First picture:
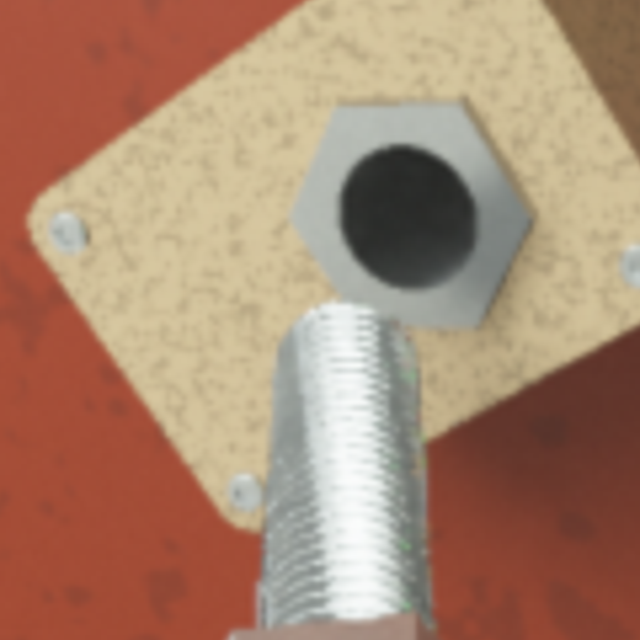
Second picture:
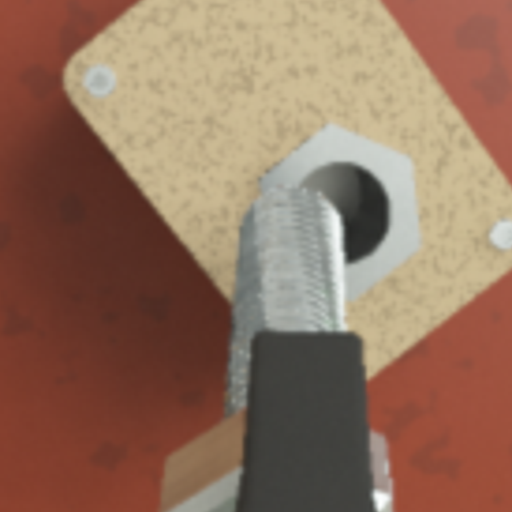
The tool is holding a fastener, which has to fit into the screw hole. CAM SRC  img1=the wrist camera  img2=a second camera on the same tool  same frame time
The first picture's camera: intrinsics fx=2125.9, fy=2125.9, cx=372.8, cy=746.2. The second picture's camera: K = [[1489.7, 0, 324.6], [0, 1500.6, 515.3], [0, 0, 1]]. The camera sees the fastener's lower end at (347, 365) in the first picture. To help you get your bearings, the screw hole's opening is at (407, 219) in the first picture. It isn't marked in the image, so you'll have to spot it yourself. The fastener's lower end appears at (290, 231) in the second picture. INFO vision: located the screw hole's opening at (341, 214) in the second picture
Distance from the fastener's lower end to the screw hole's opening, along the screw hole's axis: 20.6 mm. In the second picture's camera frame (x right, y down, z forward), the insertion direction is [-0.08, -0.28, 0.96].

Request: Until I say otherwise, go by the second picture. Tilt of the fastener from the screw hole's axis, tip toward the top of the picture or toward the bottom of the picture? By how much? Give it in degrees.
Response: Up, 21 deg

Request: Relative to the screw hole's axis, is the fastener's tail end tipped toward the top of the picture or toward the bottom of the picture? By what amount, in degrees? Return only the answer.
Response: Down, 21 deg

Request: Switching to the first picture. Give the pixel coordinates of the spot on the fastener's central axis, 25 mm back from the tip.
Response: (346, 481)

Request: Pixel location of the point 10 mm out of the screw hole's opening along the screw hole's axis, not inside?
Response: (376, 246)

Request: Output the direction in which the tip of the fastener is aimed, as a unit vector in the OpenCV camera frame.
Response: [-0.01, -0.60, 0.80]

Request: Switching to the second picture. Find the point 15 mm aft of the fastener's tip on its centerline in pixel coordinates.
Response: (289, 278)

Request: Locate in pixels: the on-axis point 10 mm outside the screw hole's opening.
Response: (346, 219)

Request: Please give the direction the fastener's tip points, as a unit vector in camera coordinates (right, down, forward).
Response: [-0.01, -0.60, 0.80]

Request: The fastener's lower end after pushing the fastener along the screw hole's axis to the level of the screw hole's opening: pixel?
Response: (283, 219)

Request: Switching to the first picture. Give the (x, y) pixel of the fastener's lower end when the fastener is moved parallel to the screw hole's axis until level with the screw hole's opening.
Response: (411, 301)

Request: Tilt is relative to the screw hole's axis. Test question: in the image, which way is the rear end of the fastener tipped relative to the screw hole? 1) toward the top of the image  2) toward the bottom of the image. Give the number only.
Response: 2

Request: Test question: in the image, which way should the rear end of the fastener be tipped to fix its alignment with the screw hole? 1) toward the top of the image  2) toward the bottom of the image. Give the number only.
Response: 1
